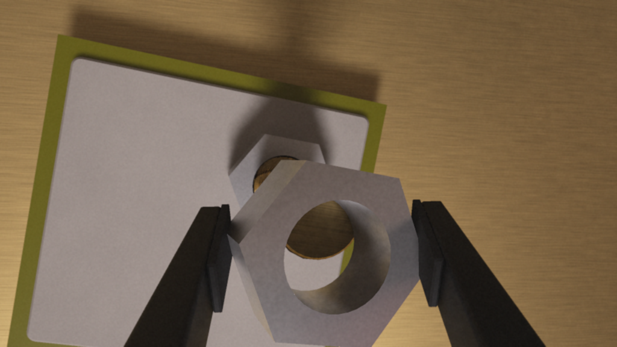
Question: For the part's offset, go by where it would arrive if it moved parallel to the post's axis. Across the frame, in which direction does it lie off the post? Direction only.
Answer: left
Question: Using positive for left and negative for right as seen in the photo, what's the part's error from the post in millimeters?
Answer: +3 mm
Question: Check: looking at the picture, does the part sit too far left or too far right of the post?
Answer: Too far left
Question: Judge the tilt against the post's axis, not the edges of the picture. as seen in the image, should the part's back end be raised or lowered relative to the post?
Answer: it should be lowered.
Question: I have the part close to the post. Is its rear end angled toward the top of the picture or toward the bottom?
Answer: Top
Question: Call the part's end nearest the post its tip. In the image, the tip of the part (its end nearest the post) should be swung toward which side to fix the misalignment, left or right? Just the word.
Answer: right
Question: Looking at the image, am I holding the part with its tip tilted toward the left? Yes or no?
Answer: Yes
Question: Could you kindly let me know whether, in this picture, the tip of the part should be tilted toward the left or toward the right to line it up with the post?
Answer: The tip should be tilted toward the right.
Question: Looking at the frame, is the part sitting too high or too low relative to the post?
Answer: Too low
